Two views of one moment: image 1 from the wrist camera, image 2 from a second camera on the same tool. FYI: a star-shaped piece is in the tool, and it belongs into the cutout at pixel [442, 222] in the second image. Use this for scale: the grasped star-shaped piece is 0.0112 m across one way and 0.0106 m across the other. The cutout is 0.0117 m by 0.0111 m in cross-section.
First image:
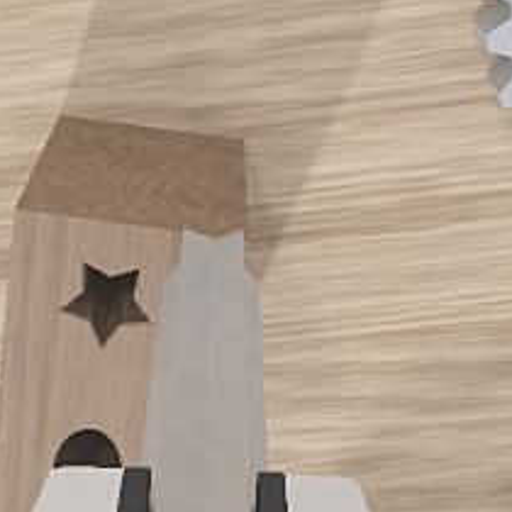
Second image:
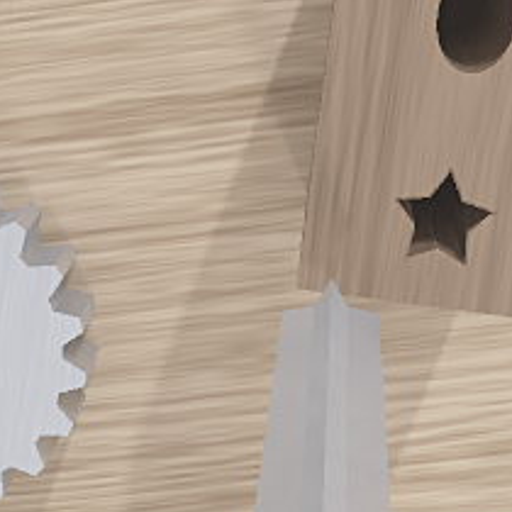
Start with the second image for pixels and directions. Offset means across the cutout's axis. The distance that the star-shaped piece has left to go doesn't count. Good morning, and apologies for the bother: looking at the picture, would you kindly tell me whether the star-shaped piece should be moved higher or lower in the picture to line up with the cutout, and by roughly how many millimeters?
Higher, by 9.3 mm
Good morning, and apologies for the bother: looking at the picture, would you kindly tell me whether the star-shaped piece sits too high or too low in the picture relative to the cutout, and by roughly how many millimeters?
Too low, by 9.3 mm
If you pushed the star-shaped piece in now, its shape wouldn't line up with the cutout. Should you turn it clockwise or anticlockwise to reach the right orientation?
Turn it clockwise.
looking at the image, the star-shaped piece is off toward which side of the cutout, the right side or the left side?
the left side
